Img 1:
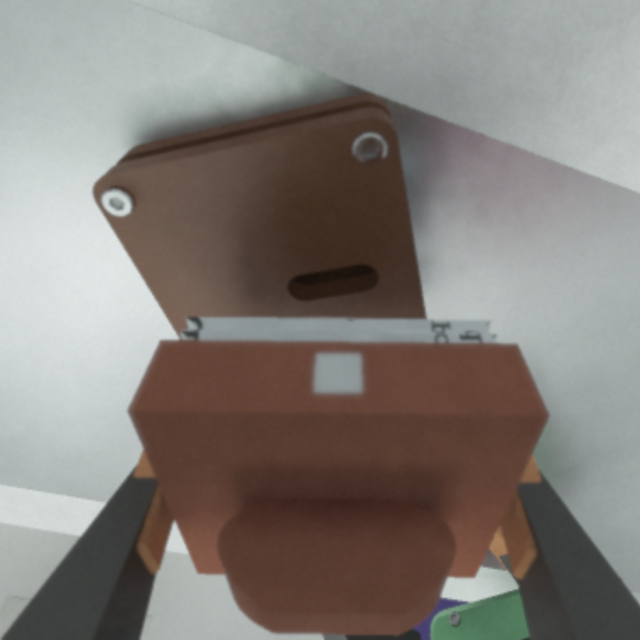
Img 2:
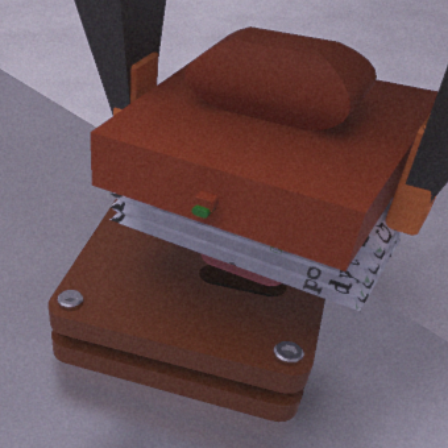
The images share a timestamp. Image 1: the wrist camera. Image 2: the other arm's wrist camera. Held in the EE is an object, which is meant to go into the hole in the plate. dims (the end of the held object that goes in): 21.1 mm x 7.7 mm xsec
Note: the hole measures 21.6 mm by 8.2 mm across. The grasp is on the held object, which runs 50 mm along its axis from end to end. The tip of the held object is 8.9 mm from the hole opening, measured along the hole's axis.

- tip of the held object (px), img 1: (338,329)
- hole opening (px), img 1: (332,283)
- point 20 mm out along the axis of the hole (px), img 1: (330,350)
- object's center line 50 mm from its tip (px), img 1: (335,623)
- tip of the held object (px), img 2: (242,266)
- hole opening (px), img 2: (242,279)
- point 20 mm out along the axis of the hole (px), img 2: (254,211)
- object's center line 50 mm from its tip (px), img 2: (284,41)
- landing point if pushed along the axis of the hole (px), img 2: (237,294)
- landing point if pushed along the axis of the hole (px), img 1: (339,301)
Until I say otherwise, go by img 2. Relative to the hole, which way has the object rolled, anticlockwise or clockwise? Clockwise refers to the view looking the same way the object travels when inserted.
clockwise
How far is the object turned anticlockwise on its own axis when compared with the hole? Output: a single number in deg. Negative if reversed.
-13
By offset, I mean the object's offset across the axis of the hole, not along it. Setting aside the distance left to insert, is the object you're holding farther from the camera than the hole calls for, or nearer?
Nearer
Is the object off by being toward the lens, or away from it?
Toward the lens, 6 mm.
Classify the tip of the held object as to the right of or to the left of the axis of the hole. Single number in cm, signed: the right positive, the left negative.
0.0
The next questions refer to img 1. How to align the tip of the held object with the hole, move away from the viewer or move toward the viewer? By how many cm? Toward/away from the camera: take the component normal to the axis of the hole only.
toward, 0.6 cm
